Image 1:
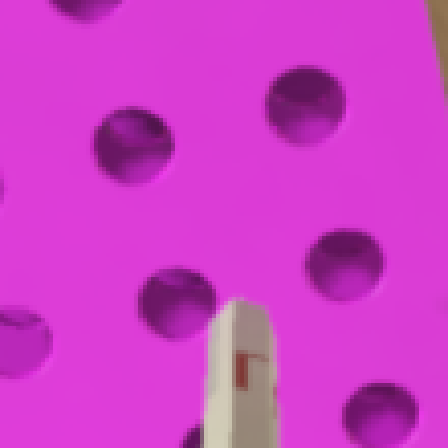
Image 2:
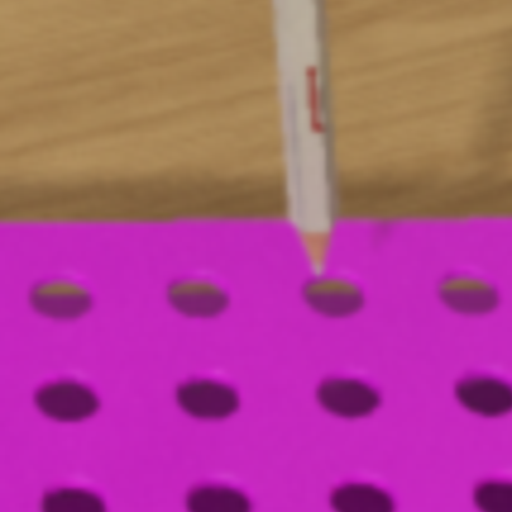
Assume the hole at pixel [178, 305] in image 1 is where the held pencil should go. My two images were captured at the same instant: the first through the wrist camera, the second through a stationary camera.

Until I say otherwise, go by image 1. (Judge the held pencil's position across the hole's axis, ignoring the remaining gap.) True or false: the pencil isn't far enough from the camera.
True
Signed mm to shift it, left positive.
9.5 mm
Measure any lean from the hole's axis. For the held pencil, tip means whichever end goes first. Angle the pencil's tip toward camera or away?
toward
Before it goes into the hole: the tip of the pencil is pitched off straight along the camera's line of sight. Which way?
Away from the lens
